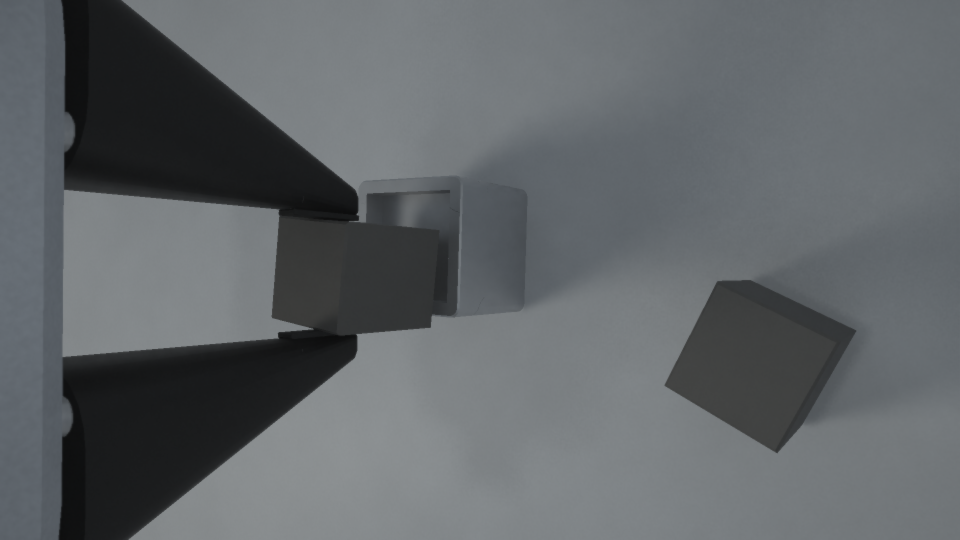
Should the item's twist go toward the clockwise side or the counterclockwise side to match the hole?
counterclockwise
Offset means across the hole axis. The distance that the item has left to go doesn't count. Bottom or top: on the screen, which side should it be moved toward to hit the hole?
top
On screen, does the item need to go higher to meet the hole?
Yes
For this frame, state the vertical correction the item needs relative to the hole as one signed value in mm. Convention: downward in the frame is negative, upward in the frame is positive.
+6.7 mm
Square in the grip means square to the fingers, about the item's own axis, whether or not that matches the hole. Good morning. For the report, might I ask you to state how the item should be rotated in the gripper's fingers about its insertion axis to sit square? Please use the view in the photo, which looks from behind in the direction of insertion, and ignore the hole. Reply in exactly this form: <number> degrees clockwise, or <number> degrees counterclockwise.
6 degrees counterclockwise
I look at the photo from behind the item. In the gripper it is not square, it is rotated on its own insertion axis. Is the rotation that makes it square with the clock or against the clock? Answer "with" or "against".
against
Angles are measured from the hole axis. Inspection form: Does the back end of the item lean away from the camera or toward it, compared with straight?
The back end leans 4° away from the camera.
